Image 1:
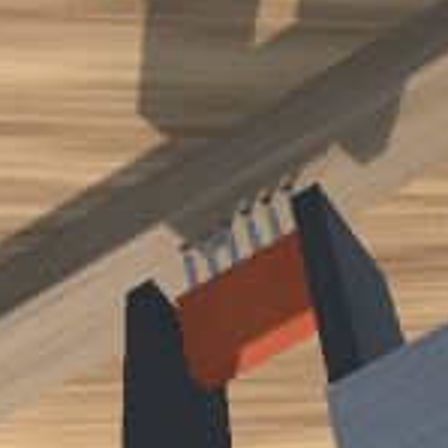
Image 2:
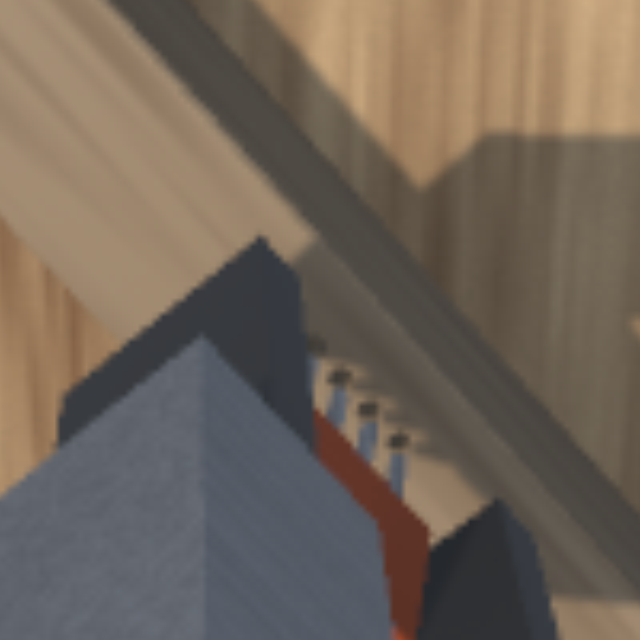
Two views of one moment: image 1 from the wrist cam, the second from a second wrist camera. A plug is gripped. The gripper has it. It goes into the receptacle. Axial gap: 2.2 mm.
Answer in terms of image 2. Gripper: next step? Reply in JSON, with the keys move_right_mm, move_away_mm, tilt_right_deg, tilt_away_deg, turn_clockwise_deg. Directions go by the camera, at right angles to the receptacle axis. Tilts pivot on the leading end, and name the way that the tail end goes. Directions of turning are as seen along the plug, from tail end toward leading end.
{"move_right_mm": -0.1, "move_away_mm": 0.0, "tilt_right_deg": 0, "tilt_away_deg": 0, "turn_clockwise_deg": 0}
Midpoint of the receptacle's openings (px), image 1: (236,218)
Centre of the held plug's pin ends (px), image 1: (239,227)
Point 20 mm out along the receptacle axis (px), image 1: (263,318)
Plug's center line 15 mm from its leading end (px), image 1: (259,302)
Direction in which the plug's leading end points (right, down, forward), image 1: [-0.17, -0.60, 0.78]
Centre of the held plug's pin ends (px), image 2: (324,379)
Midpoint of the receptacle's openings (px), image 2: (326,364)
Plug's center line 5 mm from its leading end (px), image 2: (316,415)
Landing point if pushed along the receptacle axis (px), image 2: (328,364)
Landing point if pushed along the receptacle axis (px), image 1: (236,217)

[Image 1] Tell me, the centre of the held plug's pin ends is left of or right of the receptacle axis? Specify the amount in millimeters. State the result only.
0.1 mm right
